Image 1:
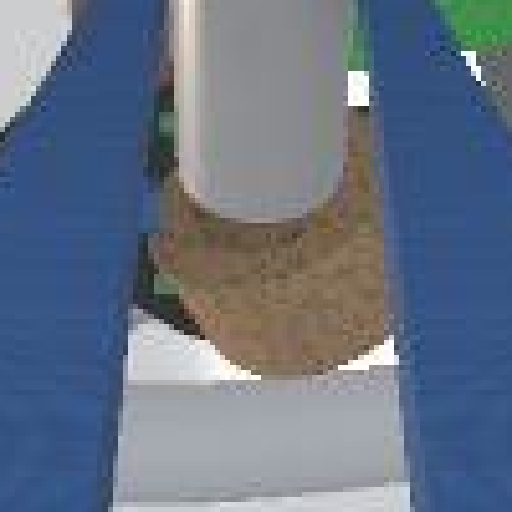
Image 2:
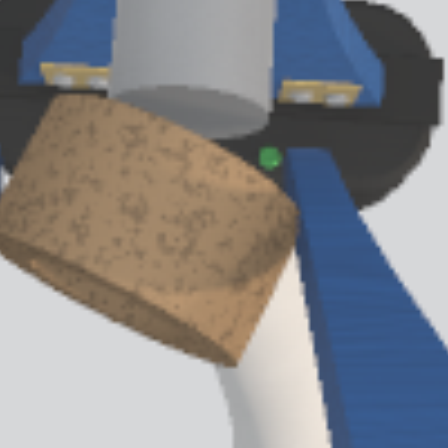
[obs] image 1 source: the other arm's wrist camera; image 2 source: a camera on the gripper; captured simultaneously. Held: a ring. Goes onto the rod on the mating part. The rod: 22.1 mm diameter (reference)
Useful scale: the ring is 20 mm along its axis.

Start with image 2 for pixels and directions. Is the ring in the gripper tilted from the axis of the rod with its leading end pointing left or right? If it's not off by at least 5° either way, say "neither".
Right
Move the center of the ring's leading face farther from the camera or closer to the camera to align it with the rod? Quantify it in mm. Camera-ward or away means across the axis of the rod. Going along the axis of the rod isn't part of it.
3.2 mm farther
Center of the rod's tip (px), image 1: (261, 164)
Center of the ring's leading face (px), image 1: (266, 191)
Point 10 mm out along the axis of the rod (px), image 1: (261, 216)
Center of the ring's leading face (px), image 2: (177, 166)
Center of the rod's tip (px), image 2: (187, 114)
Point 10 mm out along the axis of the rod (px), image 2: (182, 185)
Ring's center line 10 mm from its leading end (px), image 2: (143, 233)
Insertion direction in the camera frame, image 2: [0.09, -0.95, 0.30]
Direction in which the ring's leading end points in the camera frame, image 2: [0.45, -0.86, 0.25]
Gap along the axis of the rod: 8.3 mm
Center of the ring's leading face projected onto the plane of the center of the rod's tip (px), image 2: (182, 105)
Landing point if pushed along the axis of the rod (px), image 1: (266, 148)
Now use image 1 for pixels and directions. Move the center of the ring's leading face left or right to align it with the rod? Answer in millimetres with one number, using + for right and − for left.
-0.7
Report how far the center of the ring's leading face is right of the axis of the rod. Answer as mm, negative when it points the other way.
+0.7
